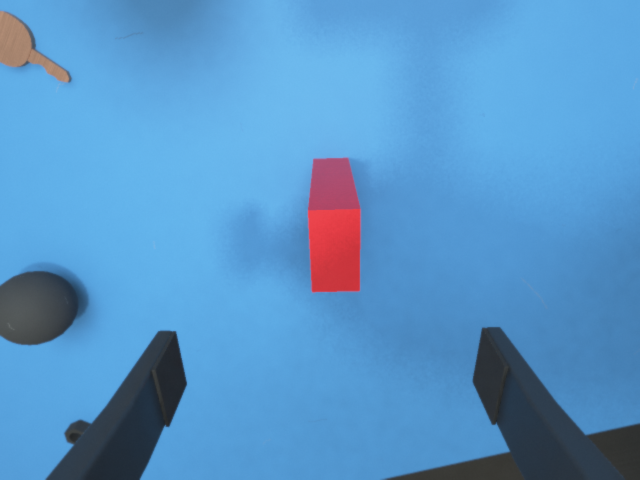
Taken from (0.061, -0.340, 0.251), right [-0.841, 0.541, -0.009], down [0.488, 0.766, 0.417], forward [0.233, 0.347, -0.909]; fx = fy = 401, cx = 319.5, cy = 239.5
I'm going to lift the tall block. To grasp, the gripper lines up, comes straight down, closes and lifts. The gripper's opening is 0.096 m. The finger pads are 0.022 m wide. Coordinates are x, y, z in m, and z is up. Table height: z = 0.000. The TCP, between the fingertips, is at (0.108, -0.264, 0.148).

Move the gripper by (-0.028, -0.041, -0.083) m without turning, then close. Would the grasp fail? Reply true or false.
true

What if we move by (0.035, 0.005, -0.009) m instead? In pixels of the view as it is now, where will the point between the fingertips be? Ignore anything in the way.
(254, 389)

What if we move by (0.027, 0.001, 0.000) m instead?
(264, 392)

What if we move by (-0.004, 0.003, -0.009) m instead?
(341, 338)

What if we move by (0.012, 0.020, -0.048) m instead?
(328, 325)

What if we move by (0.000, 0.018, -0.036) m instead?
(350, 327)

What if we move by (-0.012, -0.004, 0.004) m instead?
(354, 340)

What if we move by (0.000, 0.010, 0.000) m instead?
(344, 376)

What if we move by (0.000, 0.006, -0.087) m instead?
(332, 252)
